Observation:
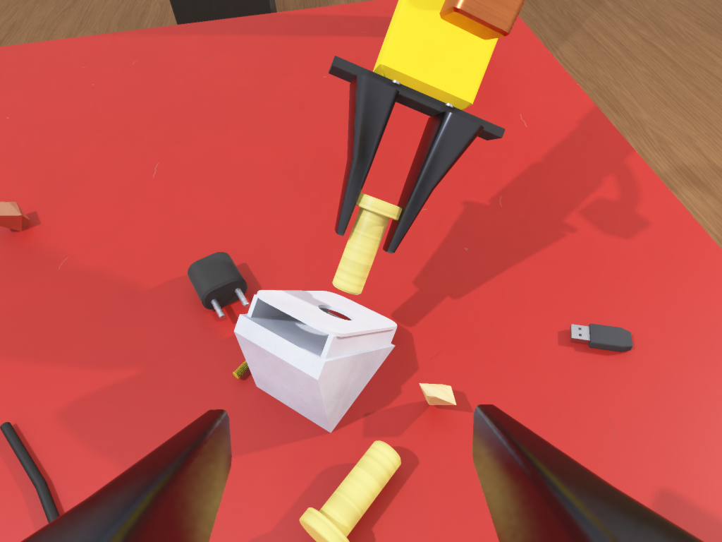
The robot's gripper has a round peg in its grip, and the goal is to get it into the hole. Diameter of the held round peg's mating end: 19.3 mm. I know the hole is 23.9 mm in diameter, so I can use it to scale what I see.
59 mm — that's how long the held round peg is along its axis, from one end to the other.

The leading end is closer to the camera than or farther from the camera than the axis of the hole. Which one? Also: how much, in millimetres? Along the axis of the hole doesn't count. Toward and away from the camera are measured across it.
Unclear from this view: somewhere between 1.0 mm closer and 11.0 mm farther. I'd look again from closer, or from another side.
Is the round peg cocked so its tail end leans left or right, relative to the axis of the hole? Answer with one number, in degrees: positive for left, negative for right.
0
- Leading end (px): (346, 289)
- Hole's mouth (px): (336, 312)
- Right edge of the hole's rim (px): (353, 319)
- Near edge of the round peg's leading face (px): (345, 291)
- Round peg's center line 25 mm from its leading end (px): (360, 252)
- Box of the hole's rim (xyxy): [318, 304, 353, 320]
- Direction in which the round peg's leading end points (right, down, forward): [-0.35, 0.93, 0.13]
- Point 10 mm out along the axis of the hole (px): (341, 297)
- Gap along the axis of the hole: 15.5 mm
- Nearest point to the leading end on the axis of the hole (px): (344, 289)
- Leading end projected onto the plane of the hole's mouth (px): (337, 312)
